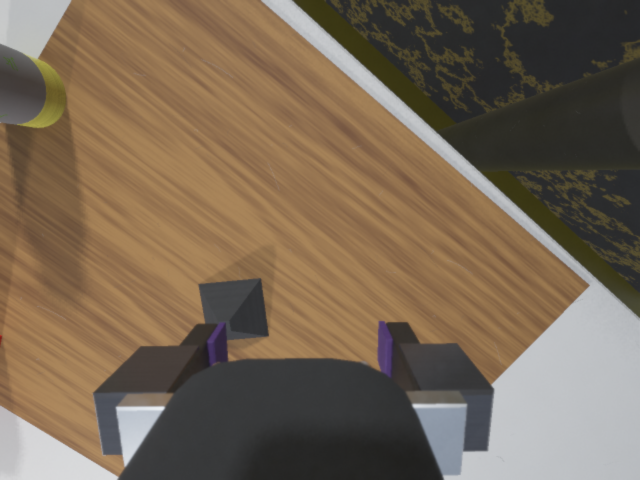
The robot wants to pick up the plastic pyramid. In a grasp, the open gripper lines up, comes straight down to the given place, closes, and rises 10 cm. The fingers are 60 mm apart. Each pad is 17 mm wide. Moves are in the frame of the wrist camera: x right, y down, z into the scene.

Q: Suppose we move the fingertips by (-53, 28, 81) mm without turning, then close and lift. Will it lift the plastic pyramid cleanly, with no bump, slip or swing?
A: No.

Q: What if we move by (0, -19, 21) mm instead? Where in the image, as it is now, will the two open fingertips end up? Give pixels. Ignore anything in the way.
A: (239, 287) and (370, 286)

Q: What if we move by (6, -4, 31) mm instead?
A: (257, 314) and (379, 313)

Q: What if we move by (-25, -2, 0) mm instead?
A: (164, 337) and (315, 336)

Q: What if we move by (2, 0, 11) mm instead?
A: (238, 334) and (377, 332)

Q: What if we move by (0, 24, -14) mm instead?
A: (216, 421) and (384, 420)

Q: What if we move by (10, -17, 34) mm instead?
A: (265, 286) and (385, 285)

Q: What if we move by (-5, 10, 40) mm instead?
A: (238, 337) and (353, 336)
